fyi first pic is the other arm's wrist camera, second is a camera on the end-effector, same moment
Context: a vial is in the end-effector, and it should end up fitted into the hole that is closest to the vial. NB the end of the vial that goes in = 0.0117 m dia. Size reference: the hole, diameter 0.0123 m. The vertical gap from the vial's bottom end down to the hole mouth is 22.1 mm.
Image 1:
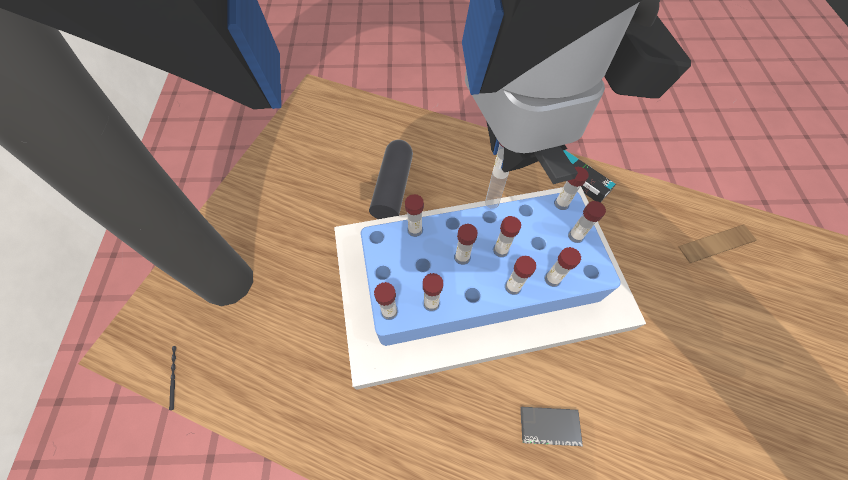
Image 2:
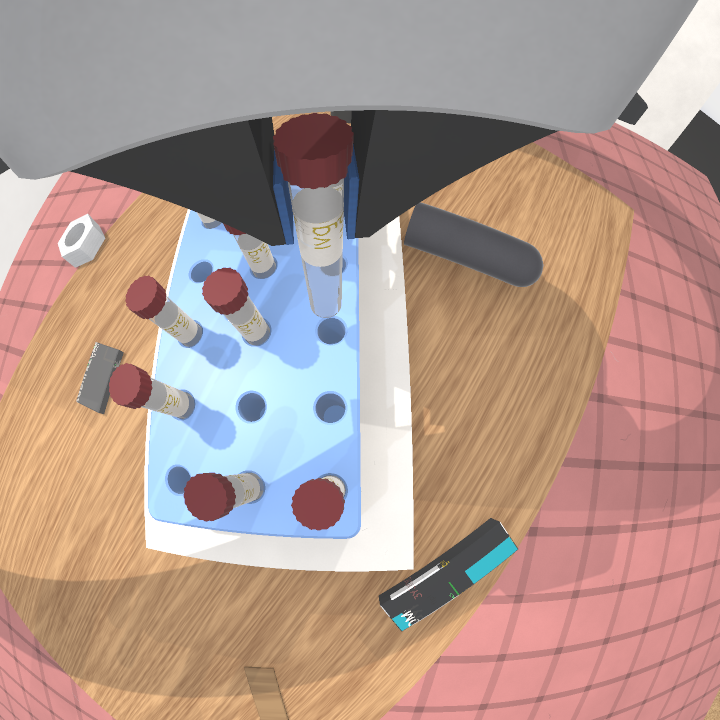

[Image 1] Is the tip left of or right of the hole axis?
Left

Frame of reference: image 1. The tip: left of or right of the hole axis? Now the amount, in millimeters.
Left, 2 mm

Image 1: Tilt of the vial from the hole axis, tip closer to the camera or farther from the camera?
Closer

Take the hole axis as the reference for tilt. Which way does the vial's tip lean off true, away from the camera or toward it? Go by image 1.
Toward

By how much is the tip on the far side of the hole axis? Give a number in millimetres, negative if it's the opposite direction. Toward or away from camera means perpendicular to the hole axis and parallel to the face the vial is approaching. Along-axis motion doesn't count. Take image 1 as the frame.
-1

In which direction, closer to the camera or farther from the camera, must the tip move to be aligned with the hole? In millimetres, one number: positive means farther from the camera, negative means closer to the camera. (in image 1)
1
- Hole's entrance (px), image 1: (489, 216)
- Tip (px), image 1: (491, 203)
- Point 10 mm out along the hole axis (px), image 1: (491, 210)
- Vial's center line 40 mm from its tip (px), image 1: (500, 171)
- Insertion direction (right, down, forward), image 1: [0.00, 0.46, 0.89]
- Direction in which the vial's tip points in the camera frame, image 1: [-0.02, 0.51, 0.86]
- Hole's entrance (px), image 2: (331, 330)
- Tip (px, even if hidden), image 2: (326, 304)
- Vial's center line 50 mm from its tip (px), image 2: (319, 223)
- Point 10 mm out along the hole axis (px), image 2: (329, 321)
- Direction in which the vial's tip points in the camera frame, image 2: [-0.05, 0.25, 0.97]
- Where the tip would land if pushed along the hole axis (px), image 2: (330, 326)
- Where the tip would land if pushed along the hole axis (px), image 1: (487, 217)

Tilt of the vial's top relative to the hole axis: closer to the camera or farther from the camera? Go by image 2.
Closer

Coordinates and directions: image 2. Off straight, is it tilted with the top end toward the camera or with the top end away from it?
Top toward
